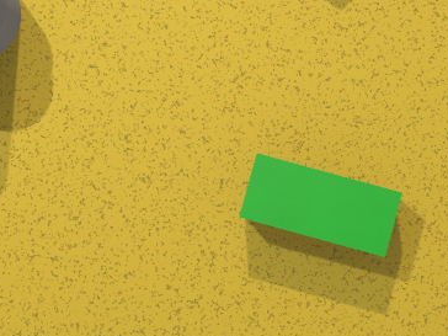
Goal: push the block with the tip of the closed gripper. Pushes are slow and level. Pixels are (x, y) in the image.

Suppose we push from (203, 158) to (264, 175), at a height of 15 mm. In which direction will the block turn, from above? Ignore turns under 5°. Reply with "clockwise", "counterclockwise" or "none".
none
